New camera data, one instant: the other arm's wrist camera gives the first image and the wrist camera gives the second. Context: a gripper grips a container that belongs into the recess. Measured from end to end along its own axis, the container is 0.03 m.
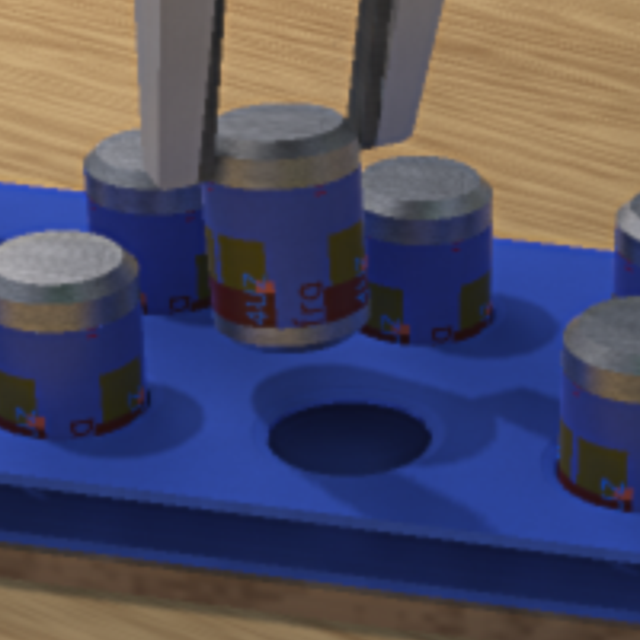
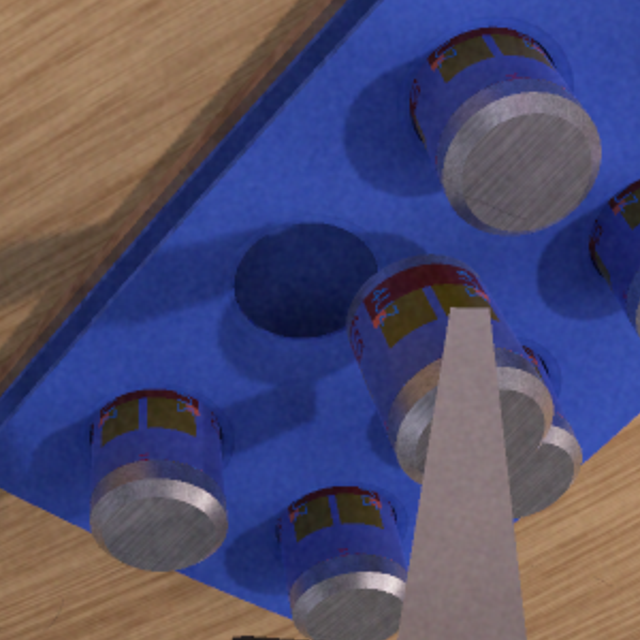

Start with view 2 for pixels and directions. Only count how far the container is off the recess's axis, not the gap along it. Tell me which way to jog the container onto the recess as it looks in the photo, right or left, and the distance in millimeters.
Left, 14.8 millimeters

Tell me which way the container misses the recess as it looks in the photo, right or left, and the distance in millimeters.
Right, 14.8 millimeters

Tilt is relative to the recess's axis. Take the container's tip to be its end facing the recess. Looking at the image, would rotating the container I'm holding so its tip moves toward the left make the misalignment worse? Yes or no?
Yes

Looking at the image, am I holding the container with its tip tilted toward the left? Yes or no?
Yes
